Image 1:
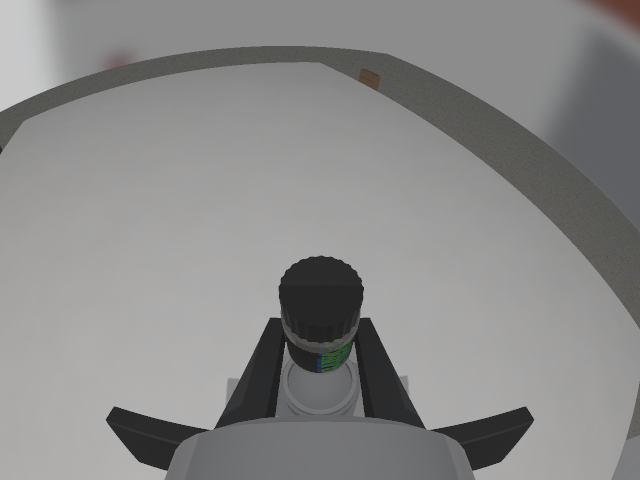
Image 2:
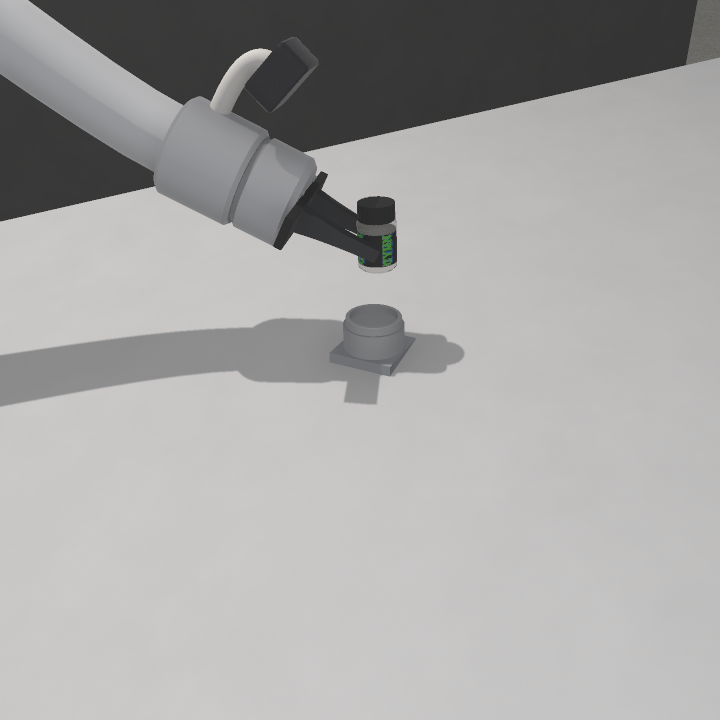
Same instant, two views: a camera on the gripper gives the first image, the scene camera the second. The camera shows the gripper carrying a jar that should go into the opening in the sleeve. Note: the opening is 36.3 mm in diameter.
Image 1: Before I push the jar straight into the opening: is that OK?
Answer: Yes. It's lined up and straight, so push it straight in.
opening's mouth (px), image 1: [319, 378]
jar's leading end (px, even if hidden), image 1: [319, 347]
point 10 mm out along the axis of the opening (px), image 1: [319, 373]
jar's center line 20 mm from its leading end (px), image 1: [320, 328]
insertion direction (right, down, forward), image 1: [0.00, 0.71, 0.70]
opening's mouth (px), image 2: [373, 315]
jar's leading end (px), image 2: [377, 267]
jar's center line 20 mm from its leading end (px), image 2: [377, 240]
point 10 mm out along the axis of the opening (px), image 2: [373, 303]
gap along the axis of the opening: 38.6 mm
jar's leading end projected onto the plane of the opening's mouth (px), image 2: [377, 315]
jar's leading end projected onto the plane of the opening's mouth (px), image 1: [319, 373]

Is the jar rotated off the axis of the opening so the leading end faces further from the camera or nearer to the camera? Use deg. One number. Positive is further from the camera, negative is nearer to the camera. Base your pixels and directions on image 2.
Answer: 0.5

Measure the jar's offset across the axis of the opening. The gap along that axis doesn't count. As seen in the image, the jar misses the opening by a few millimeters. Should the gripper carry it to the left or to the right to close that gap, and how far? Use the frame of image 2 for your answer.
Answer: To the left, 3.0 mm

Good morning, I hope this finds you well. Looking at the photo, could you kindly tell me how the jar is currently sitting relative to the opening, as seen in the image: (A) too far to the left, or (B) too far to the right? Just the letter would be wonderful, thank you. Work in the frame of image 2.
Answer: B

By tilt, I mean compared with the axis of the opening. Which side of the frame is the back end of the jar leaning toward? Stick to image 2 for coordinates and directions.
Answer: Left

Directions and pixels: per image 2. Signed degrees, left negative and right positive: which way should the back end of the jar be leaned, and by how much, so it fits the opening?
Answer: +1.6°
